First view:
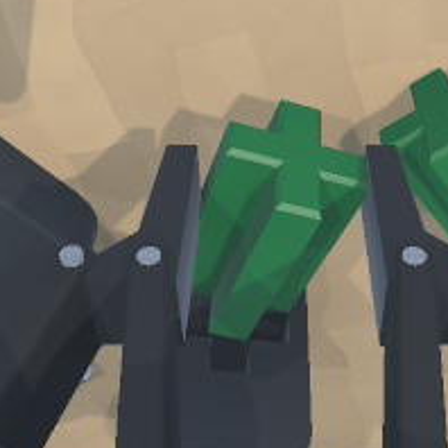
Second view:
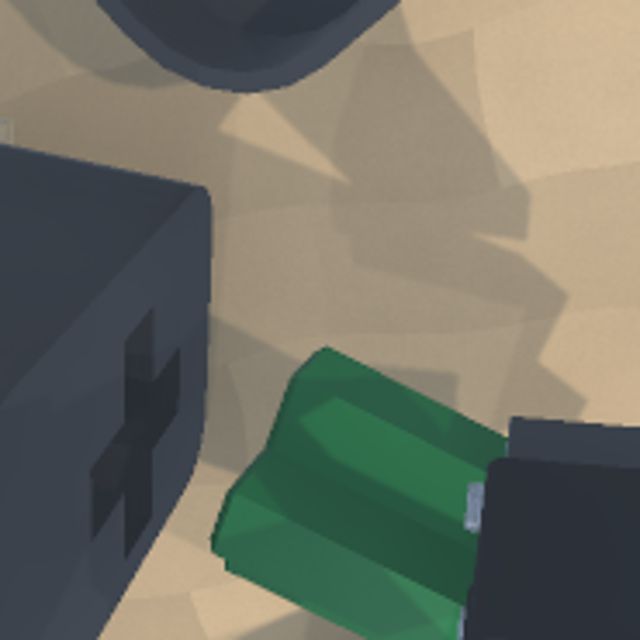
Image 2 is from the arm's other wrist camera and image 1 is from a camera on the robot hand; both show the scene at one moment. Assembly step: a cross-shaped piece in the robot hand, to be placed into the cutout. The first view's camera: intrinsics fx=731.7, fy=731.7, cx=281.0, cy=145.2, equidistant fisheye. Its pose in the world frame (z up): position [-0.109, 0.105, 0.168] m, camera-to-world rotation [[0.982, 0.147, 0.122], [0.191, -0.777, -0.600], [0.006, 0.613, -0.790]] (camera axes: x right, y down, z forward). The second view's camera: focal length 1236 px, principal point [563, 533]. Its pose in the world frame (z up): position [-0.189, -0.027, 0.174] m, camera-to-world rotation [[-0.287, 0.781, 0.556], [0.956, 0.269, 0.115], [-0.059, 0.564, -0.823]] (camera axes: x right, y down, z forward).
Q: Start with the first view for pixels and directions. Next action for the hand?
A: Swing the cross-shaped piece's back end 13° left and 8° away from the camera, pivoting on its tip. Shift the cross-shaped piece 1 mm right. Then slide it straight in.
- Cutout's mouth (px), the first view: [231, 324]
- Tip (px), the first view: [230, 286]
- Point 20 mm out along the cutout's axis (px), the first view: [234, 279]
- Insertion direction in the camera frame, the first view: [-0.10, 0.79, 0.61]
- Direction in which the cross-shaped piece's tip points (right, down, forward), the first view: [-0.32, 0.66, 0.68]
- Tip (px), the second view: [266, 457]
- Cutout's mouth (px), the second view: [139, 436]
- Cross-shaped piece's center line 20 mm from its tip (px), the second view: [399, 523]
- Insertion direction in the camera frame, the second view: [-0.98, -0.20, -0.06]
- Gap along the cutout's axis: 17 mm
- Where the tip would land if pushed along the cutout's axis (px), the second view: [138, 431]
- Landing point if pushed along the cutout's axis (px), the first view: [227, 324]

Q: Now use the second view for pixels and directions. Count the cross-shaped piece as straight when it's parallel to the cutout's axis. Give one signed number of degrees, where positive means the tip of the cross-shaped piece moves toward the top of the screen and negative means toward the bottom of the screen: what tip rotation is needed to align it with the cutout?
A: -16

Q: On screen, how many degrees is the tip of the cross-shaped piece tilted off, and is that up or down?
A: 16°, up
